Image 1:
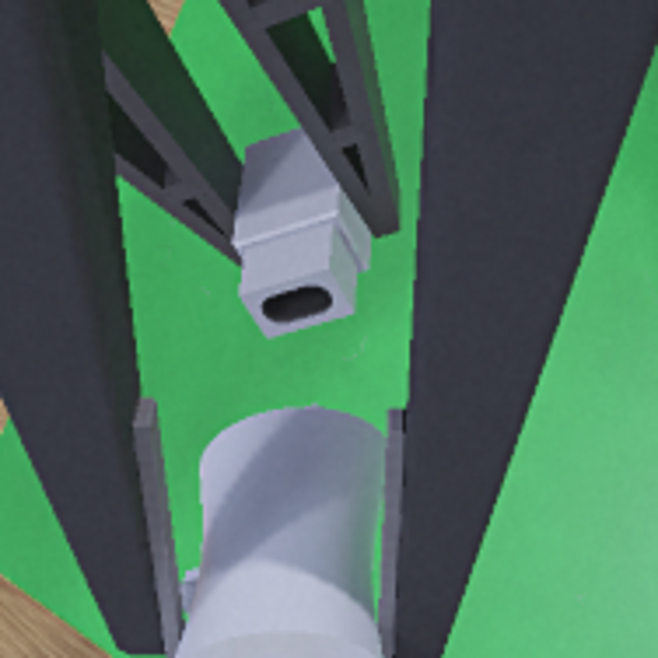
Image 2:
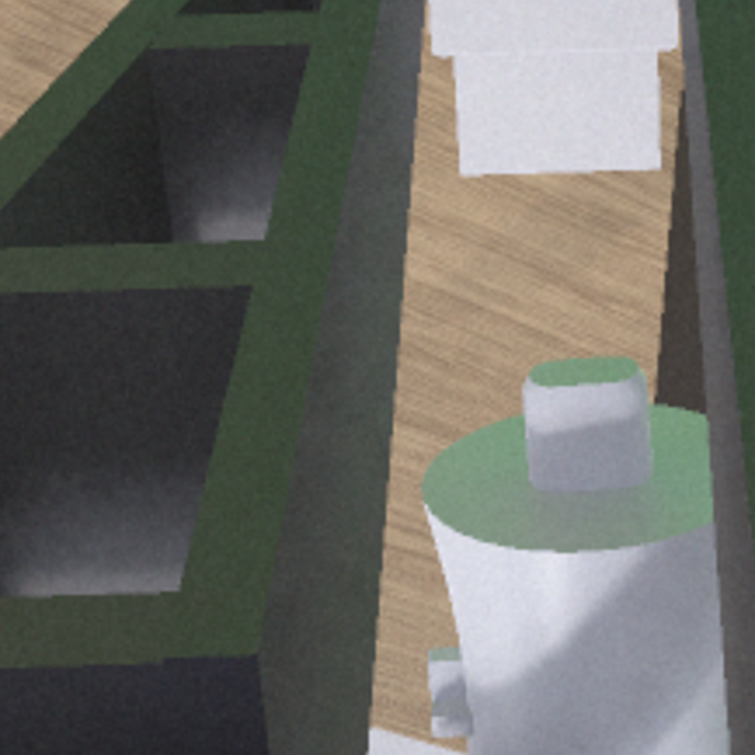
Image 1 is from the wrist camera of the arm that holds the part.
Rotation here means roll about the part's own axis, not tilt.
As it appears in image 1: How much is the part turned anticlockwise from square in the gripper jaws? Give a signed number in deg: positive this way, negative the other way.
+22
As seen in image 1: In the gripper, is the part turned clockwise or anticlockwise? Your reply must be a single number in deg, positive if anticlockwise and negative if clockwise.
+22
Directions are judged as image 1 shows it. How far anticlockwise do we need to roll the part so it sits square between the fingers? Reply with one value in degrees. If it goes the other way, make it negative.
-22
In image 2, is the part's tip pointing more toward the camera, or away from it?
Toward
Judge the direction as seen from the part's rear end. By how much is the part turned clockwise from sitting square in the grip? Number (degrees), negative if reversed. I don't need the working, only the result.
-22
